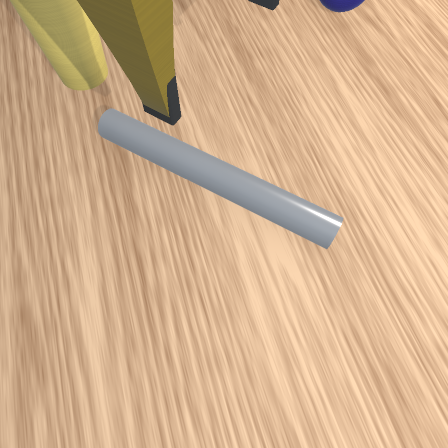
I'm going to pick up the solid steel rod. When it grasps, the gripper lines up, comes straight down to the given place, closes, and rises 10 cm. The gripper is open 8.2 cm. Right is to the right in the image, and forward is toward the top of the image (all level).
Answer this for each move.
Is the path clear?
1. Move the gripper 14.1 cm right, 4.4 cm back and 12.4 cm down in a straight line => No
